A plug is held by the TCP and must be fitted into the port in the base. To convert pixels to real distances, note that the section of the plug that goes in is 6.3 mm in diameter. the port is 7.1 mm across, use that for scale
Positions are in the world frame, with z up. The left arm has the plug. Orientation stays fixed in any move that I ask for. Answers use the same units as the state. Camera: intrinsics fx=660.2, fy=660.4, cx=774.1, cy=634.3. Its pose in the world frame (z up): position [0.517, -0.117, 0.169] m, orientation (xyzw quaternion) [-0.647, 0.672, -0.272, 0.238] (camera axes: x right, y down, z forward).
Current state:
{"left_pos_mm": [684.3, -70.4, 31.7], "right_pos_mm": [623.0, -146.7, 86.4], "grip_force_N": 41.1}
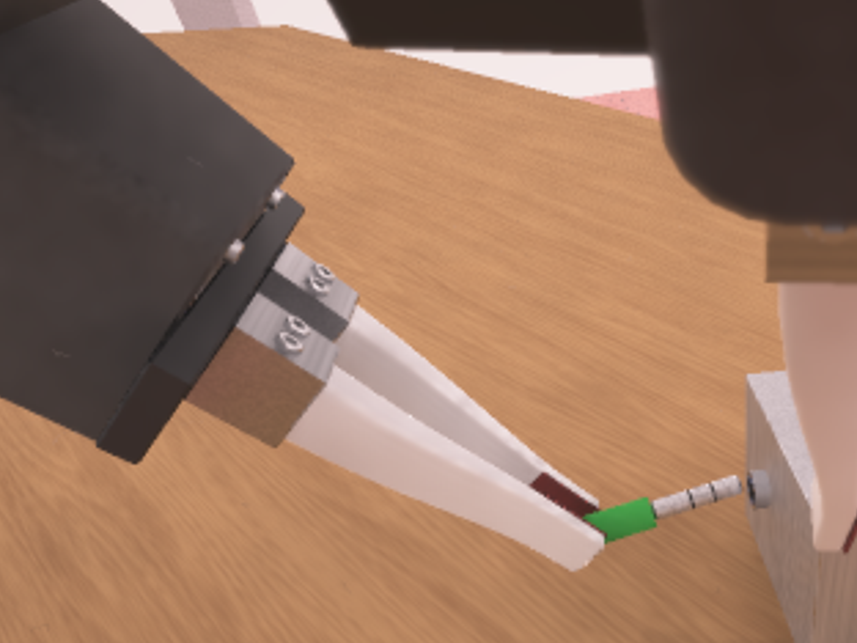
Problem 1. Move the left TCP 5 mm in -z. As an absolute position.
[684.3, -70.4, 26.7]
